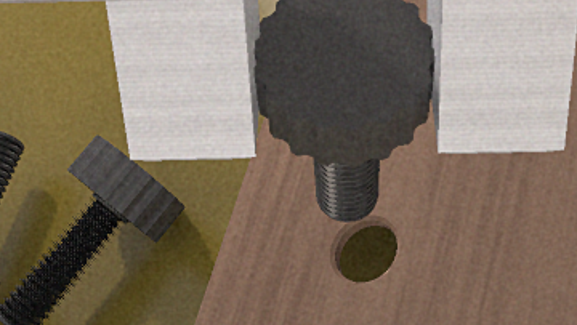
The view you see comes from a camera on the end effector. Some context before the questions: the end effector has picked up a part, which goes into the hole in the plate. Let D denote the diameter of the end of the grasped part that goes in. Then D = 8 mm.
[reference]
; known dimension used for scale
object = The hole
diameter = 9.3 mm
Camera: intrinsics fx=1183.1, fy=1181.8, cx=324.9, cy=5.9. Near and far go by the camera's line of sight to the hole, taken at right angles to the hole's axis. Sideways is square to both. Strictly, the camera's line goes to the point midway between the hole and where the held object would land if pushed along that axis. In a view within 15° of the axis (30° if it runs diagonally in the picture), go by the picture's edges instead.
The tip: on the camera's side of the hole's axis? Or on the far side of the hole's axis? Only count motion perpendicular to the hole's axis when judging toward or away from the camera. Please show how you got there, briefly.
Tip at (347, 195), hole at (364, 249)
Gap along the axis ≈ 17.6 mm
Pushed straight in, it lands at (396, 253)
Its miss has a component of 24.7 px towards the camera
Scale that way ≈ 6.23 px/mm
Offset = 24.7 / 6.23 = 4.0 mm
So: camera's side
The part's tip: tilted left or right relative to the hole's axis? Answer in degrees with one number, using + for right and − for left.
-17
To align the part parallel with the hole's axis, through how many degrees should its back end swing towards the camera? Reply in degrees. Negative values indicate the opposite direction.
-14
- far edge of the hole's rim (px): (346, 228)
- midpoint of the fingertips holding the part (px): (345, 115)
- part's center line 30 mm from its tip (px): (344, 61)
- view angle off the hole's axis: 33°
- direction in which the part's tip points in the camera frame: [0.03, 0.60, 0.80]
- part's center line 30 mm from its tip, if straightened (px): (240, 68)
